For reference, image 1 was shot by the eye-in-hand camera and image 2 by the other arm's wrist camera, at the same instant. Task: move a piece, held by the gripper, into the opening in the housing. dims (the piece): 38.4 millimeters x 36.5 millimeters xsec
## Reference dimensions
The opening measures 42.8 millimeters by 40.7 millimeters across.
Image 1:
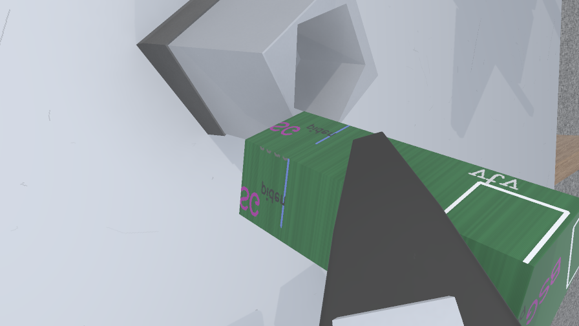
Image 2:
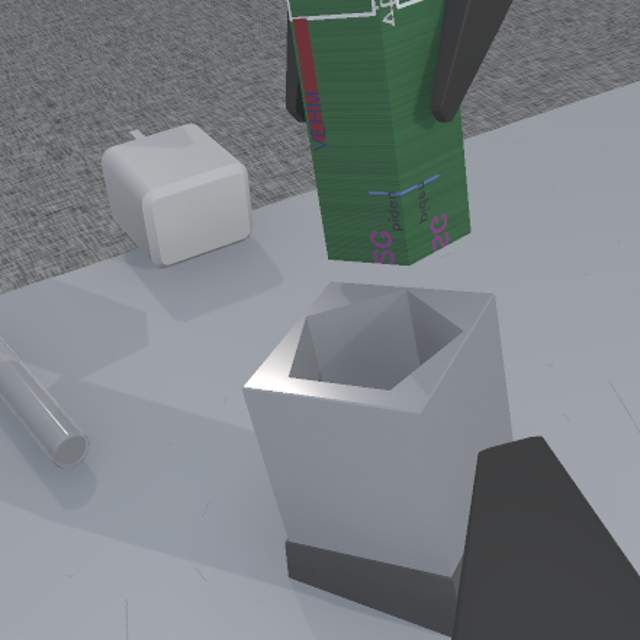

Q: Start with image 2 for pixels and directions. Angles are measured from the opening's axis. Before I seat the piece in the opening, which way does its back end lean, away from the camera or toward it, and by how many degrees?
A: Away from the camera, by 6 degrees.
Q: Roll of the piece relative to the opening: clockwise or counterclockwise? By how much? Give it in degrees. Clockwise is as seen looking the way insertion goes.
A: 2 deg clockwise
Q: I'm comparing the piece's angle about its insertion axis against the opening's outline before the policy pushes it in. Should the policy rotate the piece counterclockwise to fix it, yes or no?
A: Yes.
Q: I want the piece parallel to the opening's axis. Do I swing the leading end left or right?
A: Right
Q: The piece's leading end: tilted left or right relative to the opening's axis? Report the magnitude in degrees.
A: 3 deg left
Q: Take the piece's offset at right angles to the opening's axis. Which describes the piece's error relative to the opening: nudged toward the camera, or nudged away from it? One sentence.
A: It's nudged away from the camera.
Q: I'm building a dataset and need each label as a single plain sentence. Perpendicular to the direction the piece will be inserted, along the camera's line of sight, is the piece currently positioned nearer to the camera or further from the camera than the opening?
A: It is positioned further from the camera.
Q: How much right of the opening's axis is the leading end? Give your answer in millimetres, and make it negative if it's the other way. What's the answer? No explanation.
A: 11
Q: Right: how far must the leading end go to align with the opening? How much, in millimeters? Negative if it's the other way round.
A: -11
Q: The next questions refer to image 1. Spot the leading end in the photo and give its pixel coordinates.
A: (283, 170)
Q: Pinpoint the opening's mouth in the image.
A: (330, 66)
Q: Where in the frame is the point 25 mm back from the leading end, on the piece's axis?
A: (340, 197)
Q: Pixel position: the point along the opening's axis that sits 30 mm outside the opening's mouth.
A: (407, 73)
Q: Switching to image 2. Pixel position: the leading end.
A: (395, 237)
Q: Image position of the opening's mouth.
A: (370, 339)
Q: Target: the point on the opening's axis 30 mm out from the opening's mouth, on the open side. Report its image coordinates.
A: (346, 229)
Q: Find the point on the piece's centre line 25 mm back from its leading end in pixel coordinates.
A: (384, 147)
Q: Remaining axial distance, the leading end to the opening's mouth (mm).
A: 4 mm
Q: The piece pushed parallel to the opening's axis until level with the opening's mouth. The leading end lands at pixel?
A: (398, 251)
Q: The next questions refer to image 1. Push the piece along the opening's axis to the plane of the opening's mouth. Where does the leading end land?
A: (273, 167)
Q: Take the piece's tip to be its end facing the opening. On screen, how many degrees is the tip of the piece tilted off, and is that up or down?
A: 5°, up
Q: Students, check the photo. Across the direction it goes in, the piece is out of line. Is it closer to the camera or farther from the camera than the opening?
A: Closer
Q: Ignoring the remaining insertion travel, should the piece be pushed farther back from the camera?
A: Yes.
